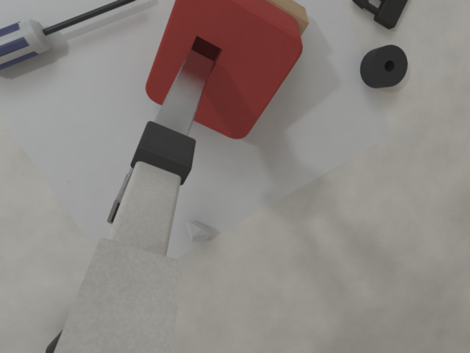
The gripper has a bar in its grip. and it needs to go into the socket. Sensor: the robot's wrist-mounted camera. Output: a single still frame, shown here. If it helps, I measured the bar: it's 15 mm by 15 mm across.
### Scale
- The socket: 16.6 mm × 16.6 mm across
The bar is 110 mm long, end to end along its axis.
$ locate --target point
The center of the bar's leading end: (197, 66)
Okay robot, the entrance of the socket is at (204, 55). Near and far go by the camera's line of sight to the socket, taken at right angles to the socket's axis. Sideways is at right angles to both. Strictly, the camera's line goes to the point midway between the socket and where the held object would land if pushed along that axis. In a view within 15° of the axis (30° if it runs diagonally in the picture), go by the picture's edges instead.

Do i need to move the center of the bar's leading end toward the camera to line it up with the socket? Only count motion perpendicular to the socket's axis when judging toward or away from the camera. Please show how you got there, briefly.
Tip at (197, 66), socket at (204, 55)
Gap along the axis ≈ 9.2 mm
Pushed straight in, it lands at (200, 59)
Its miss has a component of 5.9 px away from the camera
Scale that way ≈ 1.61 px/mm
Offset = 5.9 / 1.61 = 3.7 mm
=> Yes
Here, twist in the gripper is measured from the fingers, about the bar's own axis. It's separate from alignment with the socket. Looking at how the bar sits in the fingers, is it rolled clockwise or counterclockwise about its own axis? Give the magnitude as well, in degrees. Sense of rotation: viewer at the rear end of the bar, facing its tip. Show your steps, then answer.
Across its tip, its midline runs from (185, 59) to (209, 72)
Square in the fingers, that would run from (185, 60) to (209, 72)
So it's rolled about 0°
=> 0°
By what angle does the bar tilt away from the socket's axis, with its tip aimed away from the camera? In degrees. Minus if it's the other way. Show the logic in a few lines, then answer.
If it were straight, the bar would be seen about 26° from end-on
It's seen about 30° from end-on
Its rear end leans 30 - 26 = 4° away from the camera, so its tip points toward the camera
=> -4
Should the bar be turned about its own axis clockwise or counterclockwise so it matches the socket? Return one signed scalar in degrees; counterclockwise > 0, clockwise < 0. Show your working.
Across its tip, its midline runs from (185, 59) to (209, 72)
Matched to the socket, that would run from (185, 59) to (209, 72)
So it's rolled about 0°
=> 0
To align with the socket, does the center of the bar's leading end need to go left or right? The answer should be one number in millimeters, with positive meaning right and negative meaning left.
+1.1
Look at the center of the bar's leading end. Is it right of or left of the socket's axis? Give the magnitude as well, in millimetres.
1.1 mm left
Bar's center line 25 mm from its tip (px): (187, 88)
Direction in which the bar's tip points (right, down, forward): [0.12, -0.70, 0.70]
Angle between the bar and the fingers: 9°
